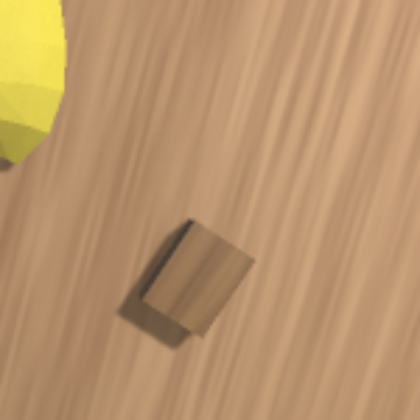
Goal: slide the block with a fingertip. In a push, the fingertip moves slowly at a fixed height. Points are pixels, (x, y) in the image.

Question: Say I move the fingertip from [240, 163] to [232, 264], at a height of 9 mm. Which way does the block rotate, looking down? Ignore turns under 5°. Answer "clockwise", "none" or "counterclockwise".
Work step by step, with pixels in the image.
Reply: In the image, it goes mostly down.
The center of mass is at [195, 277].
The push's line passes right of the center of mass.
Pushing down, right of the center of mass, turns it clockwise.
Answer: clockwise
